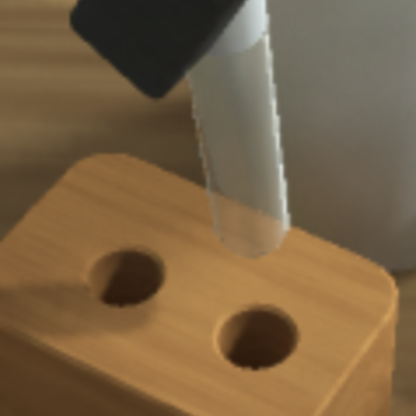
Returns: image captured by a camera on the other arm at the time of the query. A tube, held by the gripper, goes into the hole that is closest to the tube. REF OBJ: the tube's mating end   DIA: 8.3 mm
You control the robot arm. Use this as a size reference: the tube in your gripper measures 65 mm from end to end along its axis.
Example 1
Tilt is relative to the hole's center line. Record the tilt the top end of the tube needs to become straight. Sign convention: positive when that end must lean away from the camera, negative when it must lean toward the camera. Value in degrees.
5°
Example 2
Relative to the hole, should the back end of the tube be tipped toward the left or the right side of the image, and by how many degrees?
Toward the right side, 3 degrees
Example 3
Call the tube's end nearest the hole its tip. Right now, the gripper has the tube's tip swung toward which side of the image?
Right
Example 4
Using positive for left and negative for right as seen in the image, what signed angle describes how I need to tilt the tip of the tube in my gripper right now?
3°
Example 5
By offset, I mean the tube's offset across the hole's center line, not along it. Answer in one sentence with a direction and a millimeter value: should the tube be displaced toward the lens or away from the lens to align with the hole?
It should be displaced 4.5 mm toward the lens.
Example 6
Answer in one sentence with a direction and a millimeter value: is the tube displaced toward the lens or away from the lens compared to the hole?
It is displaced 4.5 mm away from the lens.
